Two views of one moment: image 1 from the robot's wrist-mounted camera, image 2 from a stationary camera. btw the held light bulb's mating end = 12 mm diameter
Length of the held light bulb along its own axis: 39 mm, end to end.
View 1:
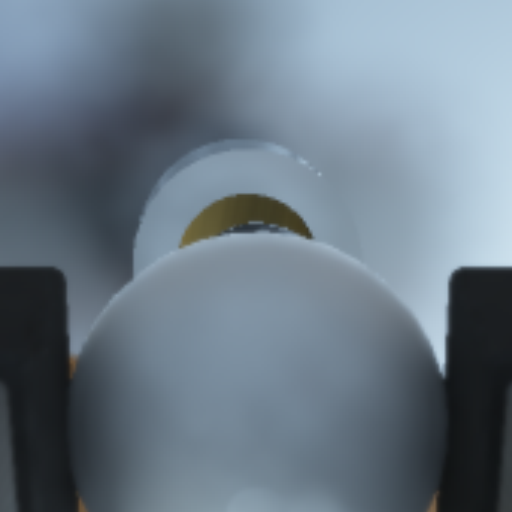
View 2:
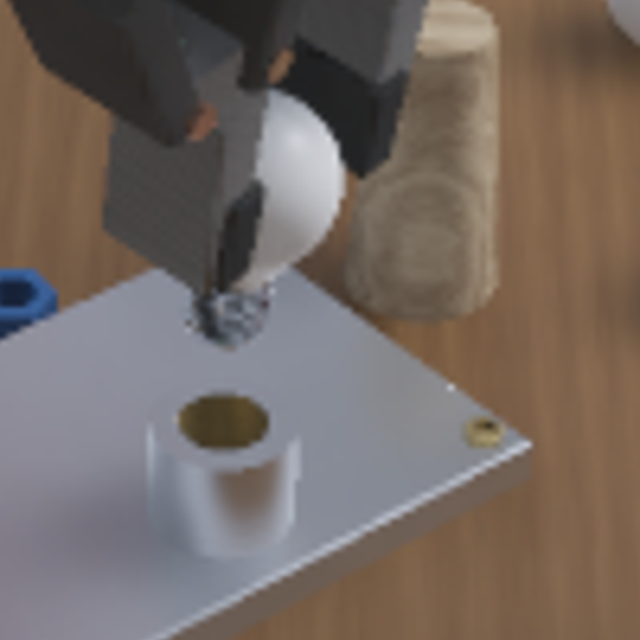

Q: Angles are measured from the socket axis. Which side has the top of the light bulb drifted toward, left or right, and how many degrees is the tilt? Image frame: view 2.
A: Right, 6°

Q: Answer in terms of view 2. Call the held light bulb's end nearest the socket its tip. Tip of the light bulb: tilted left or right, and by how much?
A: Left by 6°

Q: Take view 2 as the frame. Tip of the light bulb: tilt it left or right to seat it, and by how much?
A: Right by 6°

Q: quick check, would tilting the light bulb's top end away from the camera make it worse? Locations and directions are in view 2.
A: no

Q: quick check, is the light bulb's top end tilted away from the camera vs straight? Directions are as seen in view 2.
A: no
